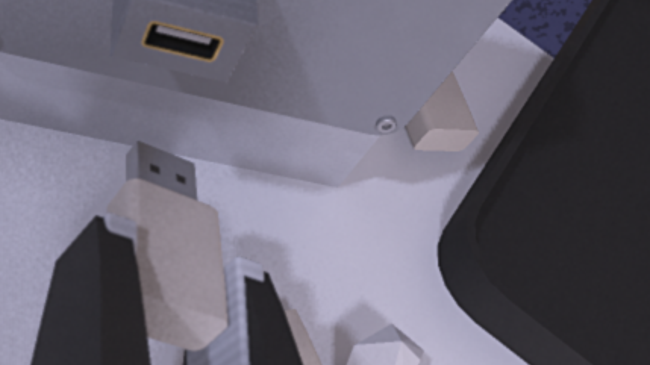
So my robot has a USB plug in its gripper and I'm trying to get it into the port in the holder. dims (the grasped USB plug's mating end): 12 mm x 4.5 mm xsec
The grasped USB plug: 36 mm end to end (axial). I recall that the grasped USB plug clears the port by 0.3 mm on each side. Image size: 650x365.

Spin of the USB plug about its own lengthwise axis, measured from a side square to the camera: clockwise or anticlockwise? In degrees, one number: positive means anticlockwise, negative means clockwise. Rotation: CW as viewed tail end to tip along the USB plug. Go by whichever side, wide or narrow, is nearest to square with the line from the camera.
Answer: -32

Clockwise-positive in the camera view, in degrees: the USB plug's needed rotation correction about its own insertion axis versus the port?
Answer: -13°

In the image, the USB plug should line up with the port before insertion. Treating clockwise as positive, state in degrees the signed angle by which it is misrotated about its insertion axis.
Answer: +13°

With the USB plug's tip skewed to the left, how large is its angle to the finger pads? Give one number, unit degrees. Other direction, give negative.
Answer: -1

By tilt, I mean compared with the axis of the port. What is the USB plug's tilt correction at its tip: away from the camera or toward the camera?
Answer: The tip needs 7° toward the camera.

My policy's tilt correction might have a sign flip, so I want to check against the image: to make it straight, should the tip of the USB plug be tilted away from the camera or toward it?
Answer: The tip should be tilted toward the camera.

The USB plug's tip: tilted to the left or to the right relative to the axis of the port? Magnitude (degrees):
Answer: left, 2°

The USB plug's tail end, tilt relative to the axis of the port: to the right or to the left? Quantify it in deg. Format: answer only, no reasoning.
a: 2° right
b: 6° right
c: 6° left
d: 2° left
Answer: a

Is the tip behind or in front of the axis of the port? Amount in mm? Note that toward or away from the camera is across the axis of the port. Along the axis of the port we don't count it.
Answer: behind, 14 mm

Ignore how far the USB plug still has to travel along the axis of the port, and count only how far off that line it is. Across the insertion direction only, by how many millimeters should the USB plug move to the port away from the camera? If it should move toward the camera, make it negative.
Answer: -14 mm

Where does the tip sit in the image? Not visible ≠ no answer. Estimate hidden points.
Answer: (160, 159)

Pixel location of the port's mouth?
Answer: (182, 41)

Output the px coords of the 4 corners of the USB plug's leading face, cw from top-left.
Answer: (137, 139), (195, 162), (182, 177), (124, 155)

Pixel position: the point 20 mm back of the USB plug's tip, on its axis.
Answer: (164, 245)

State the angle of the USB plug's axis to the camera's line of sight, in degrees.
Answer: 45°

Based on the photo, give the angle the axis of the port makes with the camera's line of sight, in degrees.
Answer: 44°

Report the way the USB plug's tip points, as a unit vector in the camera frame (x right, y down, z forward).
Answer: [-0.03, -0.80, 0.60]

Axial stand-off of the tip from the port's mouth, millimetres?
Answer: 15 mm

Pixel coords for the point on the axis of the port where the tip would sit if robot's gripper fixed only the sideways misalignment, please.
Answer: (182, 105)

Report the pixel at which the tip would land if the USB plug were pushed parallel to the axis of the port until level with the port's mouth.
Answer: (161, 97)
